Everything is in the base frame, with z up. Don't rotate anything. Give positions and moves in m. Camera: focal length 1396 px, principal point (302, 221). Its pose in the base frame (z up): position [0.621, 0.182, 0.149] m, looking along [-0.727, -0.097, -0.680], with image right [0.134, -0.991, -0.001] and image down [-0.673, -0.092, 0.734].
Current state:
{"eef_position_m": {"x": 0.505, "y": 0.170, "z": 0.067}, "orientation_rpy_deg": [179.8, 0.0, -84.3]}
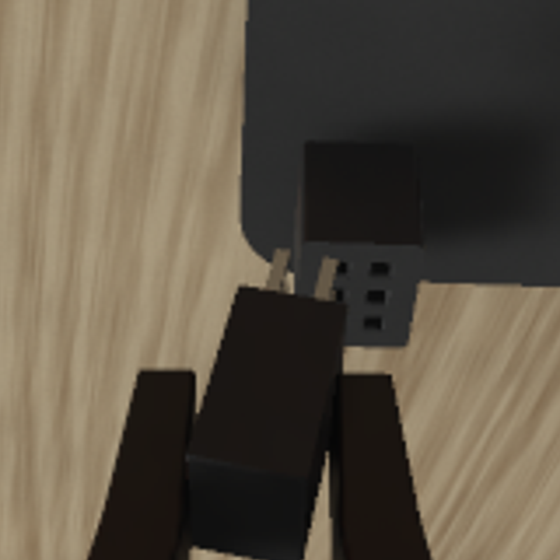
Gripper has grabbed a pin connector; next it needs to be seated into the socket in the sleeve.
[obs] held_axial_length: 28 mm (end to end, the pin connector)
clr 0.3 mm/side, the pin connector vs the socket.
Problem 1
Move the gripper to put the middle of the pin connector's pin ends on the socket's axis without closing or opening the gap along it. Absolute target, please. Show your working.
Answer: Now at {"x": 0.505, "y": 0.170, "z": 0.067}
Move by {"x": -0.015, "y": -0.008, "z": 0.000}
x: 0.505 - 0.015 = 0.490
y: 0.170 - 0.008 = 0.162
z: 0.067 + 0.000 = 0.067
Final answer: {"x": 0.490, "y": 0.162, "z": 0.067}
